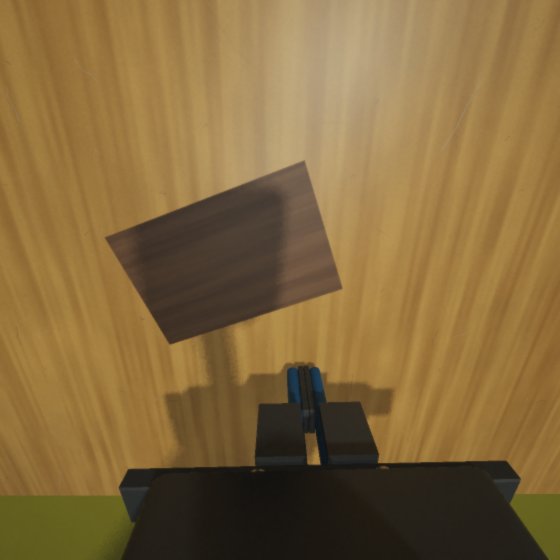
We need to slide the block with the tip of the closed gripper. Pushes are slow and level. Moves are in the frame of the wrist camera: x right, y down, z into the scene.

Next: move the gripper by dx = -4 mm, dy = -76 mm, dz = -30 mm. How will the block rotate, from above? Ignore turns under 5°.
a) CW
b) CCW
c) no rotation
b

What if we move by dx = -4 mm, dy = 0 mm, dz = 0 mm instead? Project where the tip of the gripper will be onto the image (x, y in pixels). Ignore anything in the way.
(294, 375)

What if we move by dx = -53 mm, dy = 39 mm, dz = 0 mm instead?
(189, 459)
